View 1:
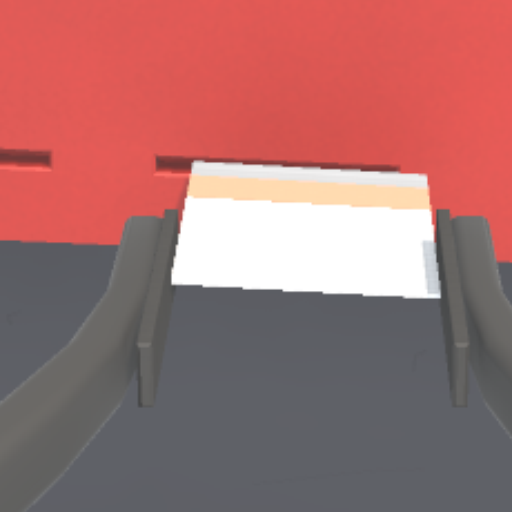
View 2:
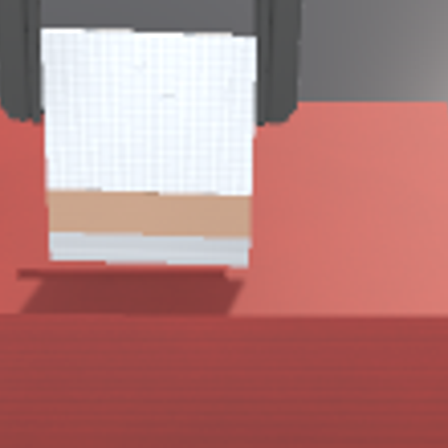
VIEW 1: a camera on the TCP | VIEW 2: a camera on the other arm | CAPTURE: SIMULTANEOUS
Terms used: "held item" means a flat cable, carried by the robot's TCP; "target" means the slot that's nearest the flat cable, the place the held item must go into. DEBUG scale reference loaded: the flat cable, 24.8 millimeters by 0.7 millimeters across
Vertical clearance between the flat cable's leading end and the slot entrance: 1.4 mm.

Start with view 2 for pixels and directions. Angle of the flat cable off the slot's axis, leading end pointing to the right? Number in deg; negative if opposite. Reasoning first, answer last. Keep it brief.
Leading end at x=150, y=261
30 mm back along its center line: x=149, y=37
If it were straight, that would be at x=144, y=36
The difference has a component of 4.9 px to the right
At about 8.73 px/mm, that's 4.9 / 8.73 = 0.6 mm
Its tail end leans asin(0.6 / 30) = 1° that way, so its leading end points to the left
Answer: -1
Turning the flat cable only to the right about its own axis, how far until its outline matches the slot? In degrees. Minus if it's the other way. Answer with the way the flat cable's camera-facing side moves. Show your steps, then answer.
Across its leading end, its midline runs from x=53, y=258 to x=245, y=264
Matched to the slot, that would run from x=53, y=259 to x=245, y=263
So it's rolled about 1° to the left
Answer: 1
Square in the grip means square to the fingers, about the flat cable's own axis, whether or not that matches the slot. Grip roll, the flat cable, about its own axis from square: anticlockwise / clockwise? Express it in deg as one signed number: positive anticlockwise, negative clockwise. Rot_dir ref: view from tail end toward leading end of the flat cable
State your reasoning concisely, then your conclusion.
Across its leading end, its midline runs from x=53, y=258 to x=245, y=264
Square in the fingers, that would run from x=53, y=261 to x=245, y=261
So it's rolled about 3° clockwise
Answer: -3
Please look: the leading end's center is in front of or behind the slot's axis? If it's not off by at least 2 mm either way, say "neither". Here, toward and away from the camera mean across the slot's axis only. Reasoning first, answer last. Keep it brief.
View 2: leading end at x=150, y=261, slot at x=121, y=273
View 1: leading end at x=309, y=171, slot at x=276, y=170
Let g be the gap along the axis, d the offset away from view 2's camera, and s the offset to the right in view 2
s ≈ 3.6 mm
In view 2 it looks 1.4 mm out along the axis: 0.85 g + 0.52 d = 1.4
In view 1 it looks -0.4 mm out along the axis: 0.35 g - 0.93 d - 0.13 s = -0.4
Solving: g = 1.4 mm, d = 0.4 mm
Answer: neither
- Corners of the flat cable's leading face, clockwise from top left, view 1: x=196, y=161, x=423, y=174, x=422, y=180, x=196, y=167
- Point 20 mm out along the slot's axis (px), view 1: x=267, y=242
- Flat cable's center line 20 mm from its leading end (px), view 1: x=307, y=244
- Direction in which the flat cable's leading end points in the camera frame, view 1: [0.00, -0.38, 0.93]
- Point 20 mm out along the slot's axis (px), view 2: x=115, y=129
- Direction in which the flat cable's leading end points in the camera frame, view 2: [-0.06, 0.78, 0.62]
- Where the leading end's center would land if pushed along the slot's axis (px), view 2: x=150, y=271
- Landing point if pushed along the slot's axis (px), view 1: x=310, y=166
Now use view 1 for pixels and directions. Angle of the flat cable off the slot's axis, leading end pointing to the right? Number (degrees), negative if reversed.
-1
